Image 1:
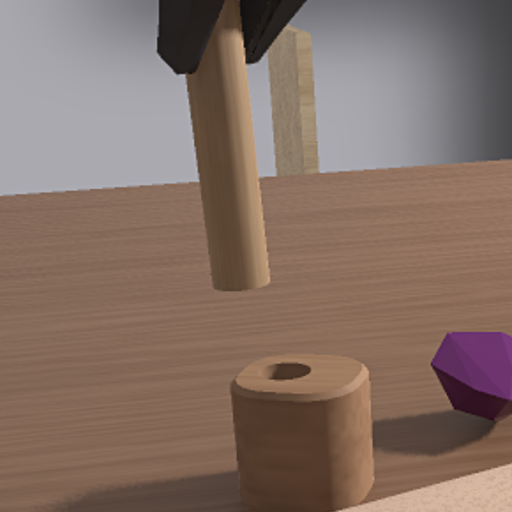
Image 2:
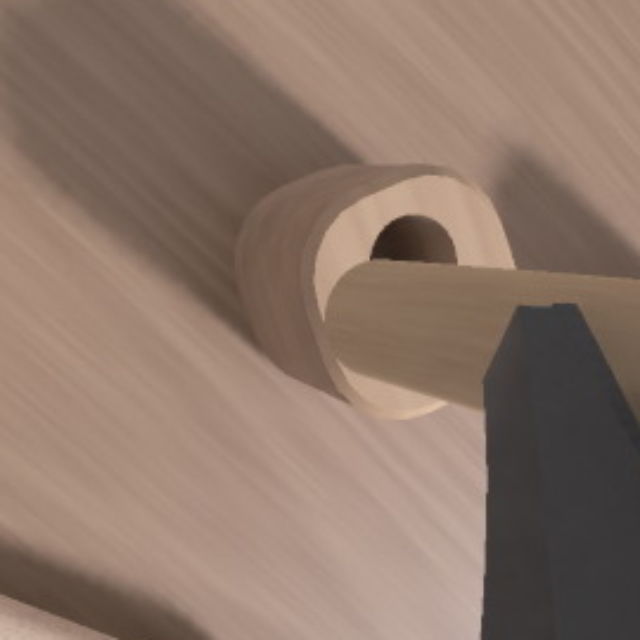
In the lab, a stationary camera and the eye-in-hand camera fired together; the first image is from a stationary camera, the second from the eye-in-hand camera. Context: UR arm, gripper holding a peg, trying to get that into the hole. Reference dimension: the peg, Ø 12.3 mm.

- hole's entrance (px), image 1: (284, 371)
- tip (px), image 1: (241, 283)
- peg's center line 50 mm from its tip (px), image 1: (212, 39)
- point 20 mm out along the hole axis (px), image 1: (278, 288)
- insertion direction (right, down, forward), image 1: [0.03, 0.92, 0.38]
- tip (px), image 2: (378, 319)
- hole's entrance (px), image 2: (414, 263)
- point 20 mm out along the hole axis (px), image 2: (488, 276)
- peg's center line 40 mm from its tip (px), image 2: (583, 358)
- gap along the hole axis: 25.3 mm
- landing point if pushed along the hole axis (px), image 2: (296, 296)
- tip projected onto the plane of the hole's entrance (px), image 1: (251, 394)

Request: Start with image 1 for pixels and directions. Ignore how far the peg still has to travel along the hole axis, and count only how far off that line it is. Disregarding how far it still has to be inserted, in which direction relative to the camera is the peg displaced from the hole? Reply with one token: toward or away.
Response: toward

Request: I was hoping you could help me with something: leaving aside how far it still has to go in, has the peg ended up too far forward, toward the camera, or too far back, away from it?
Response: forward

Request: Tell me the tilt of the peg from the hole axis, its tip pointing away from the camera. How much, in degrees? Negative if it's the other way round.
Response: -1.1

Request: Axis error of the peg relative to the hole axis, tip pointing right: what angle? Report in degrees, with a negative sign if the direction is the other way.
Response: 1.9

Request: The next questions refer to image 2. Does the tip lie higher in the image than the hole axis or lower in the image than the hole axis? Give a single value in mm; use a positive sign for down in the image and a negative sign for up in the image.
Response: 7.0

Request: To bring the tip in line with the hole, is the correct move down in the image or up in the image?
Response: up
